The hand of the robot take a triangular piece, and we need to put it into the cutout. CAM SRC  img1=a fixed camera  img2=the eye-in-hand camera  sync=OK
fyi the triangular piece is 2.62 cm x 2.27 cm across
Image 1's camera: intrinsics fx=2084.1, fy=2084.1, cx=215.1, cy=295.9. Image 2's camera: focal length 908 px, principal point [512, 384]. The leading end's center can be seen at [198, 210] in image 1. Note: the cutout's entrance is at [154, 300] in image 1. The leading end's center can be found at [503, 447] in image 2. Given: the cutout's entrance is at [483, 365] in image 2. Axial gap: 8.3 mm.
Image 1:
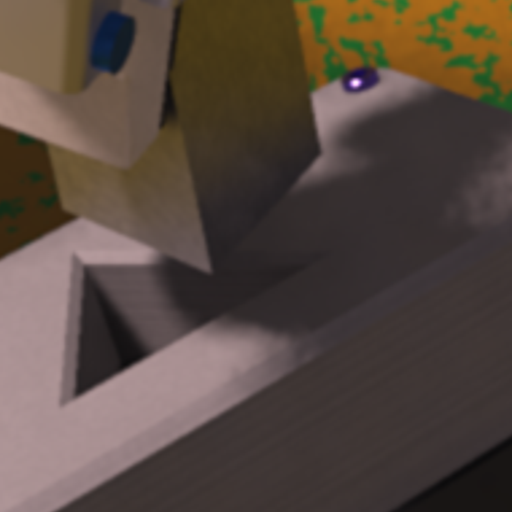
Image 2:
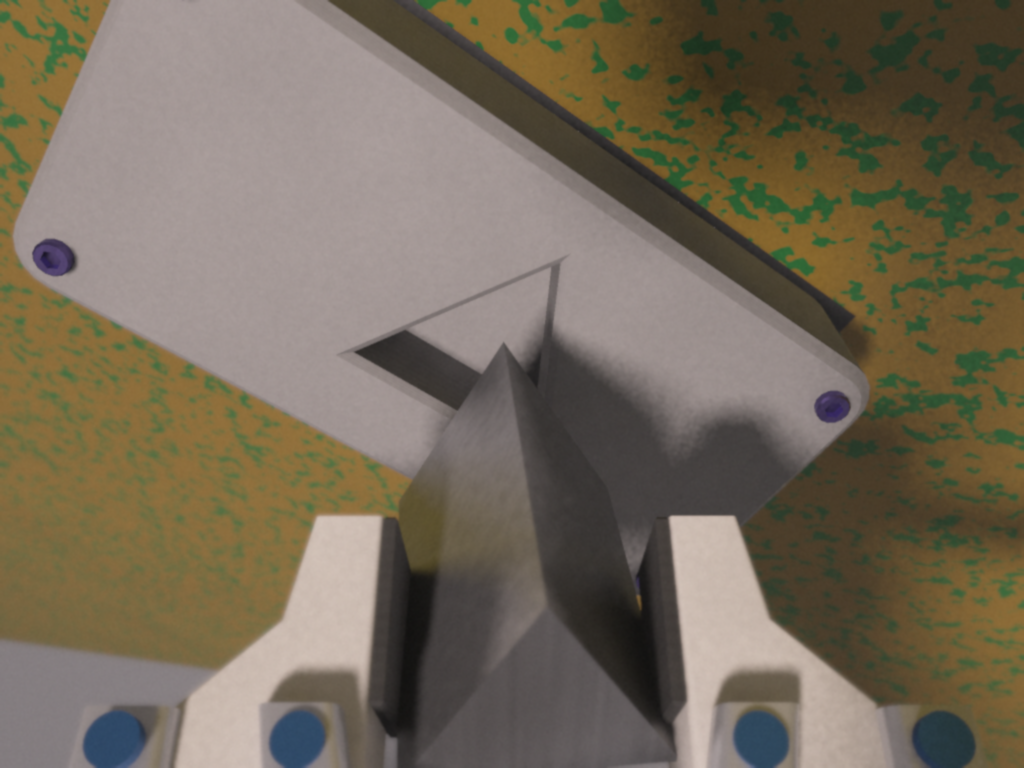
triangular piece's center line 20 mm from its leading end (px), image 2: [521, 571]
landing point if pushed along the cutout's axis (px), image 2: [504, 409]
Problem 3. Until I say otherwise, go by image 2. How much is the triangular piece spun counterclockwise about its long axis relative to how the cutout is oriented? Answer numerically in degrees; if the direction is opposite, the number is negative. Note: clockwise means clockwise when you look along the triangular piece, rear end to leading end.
34.7
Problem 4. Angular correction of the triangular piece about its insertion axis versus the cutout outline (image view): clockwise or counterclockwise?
clockwise
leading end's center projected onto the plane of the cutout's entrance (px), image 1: [223, 283]
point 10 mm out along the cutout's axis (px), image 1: [123, 212]
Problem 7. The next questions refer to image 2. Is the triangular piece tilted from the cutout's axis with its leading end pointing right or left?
left
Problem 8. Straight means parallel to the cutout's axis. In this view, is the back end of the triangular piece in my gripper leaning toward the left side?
No
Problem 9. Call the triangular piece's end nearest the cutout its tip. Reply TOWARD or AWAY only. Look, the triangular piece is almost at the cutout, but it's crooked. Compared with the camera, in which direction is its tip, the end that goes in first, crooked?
TOWARD
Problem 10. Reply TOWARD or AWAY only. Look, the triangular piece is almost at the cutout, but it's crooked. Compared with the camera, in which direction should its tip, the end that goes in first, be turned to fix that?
AWAY
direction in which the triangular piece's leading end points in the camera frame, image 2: [-0.10, -0.58, 0.81]
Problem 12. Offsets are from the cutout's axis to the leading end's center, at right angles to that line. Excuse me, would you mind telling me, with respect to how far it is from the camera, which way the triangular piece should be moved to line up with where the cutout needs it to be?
Nearer the camera
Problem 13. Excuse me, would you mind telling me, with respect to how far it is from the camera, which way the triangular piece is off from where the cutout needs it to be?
Too far from the camera
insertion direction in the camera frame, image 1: [0.28, 0.84, 0.47]
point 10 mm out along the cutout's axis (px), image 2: [481, 409]
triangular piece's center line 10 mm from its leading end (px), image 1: [177, 113]
